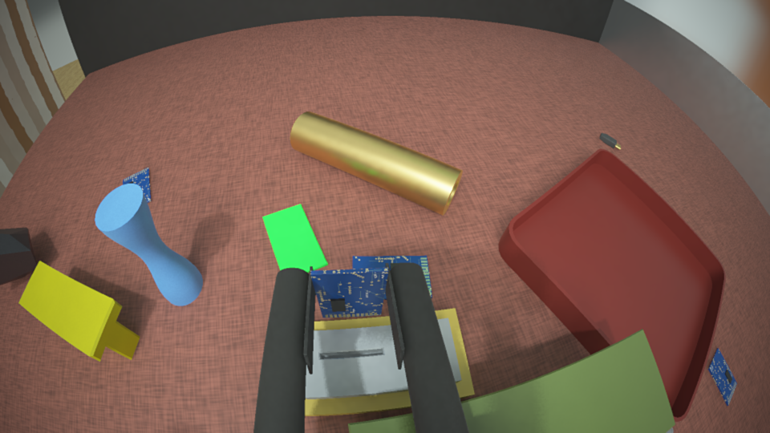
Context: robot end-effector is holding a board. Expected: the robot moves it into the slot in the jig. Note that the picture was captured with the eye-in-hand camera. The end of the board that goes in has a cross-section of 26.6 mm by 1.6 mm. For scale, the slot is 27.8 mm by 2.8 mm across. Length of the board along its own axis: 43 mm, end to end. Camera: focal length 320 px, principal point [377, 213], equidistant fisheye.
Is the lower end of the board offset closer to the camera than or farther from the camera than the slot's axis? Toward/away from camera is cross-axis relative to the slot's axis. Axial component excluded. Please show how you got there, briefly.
Tip at [351, 315], slot at [351, 353]
Gap along the axis ≈ 0.2 mm
Pushed straight in, it lands at [351, 315]
Its miss has a component of 38.4 px farther from the camera
Scale that way ≈ 2.1 px/mm
Offset = 38.4 / 2.1 = 18.3 mm
So: farther
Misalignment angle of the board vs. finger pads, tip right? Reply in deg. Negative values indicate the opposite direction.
0
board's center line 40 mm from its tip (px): [349, 274]
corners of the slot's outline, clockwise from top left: [319, 352], [382, 348], [383, 354], [319, 358]
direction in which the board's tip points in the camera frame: [-0.05, 0.63, 0.78]
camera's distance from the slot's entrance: 14.3 cm
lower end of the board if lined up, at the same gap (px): [351, 353]
